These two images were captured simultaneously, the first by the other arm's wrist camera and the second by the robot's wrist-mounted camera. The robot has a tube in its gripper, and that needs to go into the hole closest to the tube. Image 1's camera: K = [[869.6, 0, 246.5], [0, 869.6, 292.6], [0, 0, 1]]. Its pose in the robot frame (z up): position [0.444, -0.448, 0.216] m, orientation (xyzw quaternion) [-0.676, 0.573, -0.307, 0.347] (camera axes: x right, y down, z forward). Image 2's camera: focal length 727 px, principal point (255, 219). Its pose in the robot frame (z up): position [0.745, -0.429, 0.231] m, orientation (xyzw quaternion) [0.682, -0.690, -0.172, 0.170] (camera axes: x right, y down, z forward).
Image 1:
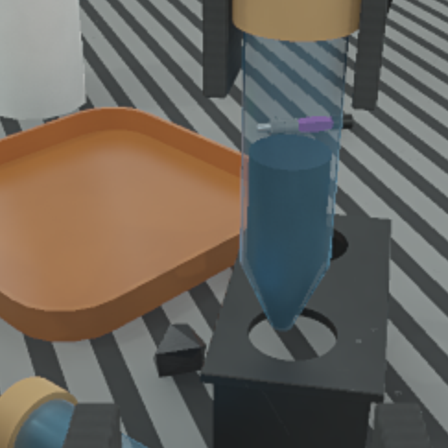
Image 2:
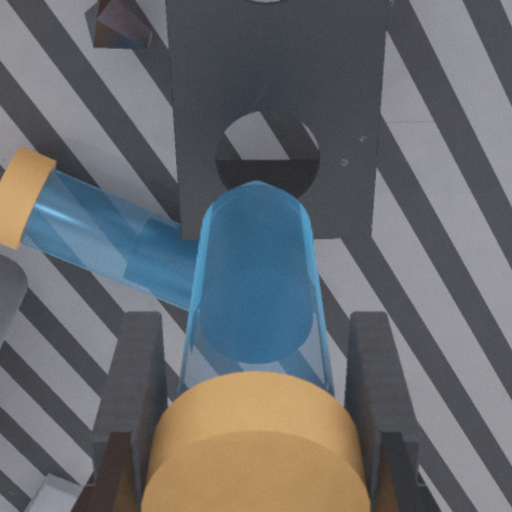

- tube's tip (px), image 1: (281, 324)
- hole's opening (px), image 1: (292, 332)
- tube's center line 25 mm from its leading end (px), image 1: (285, 256)
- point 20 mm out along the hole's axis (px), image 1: (295, 280)
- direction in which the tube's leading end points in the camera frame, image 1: [-0.02, 0.83, 0.56]
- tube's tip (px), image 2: (256, 191)
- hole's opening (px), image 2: (267, 160)
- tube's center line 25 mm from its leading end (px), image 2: (256, 236)
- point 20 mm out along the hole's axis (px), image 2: (268, 192)
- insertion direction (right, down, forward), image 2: [0.00, -0.47, 0.88]
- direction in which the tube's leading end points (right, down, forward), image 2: [0.00, -0.46, 0.89]
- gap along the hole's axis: 7.1 mm
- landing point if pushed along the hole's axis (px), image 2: (256, 180)
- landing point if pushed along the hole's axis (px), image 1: (280, 342)
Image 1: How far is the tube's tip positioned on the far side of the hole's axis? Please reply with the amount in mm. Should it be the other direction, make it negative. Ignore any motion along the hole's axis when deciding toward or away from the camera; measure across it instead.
-5.8
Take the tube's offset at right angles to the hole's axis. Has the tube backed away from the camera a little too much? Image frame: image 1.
No
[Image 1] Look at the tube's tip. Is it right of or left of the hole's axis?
left
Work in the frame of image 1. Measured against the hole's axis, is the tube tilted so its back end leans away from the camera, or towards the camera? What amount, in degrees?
1° away
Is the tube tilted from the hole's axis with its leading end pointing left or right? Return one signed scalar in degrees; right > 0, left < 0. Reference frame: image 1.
0
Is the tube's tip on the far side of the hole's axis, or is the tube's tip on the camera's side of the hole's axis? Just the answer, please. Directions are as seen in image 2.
far side
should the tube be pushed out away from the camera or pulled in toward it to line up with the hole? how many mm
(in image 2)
pulled in toward the camera, 6.0 mm
